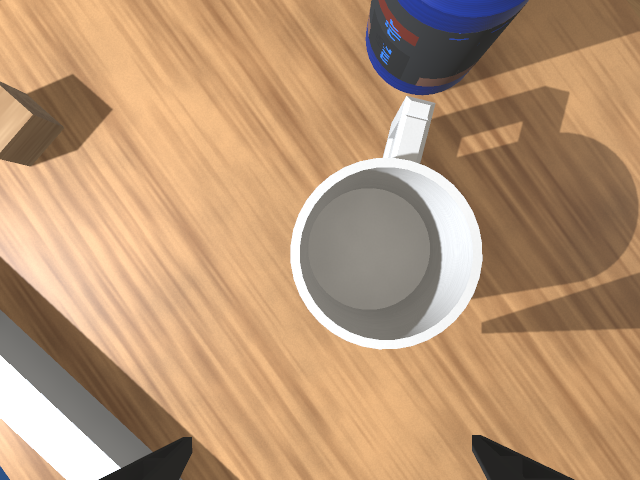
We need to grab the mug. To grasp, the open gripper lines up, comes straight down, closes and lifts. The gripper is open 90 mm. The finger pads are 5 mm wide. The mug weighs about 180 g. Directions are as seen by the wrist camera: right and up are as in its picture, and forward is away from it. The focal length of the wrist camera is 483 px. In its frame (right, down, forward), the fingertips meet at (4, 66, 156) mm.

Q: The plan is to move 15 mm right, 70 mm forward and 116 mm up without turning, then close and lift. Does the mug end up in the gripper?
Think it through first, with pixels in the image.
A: Open fingertips: (263, 132) and (456, 129)
Their height above the table: 34 mm
Way in: clear.
The fingers overlap it by 34 mm from their tips.
Width at the pads: 12 mm
Once gripped, the pads press on it head-on.
Weight: about 180 g
Center of mass: (377, 237), 51 mm horizontally from the middle of where it's gripped
The pads can hold that.
Answer: Yes

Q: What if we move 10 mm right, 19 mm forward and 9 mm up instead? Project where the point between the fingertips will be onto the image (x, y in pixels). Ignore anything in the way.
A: (357, 395)

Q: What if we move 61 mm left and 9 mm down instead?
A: (141, 472)

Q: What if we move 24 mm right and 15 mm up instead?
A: (405, 397)

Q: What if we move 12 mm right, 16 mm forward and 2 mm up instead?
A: (363, 419)

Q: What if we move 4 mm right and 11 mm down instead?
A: (345, 476)

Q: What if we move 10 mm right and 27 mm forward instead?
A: (355, 413)

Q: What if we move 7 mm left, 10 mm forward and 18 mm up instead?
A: (309, 379)
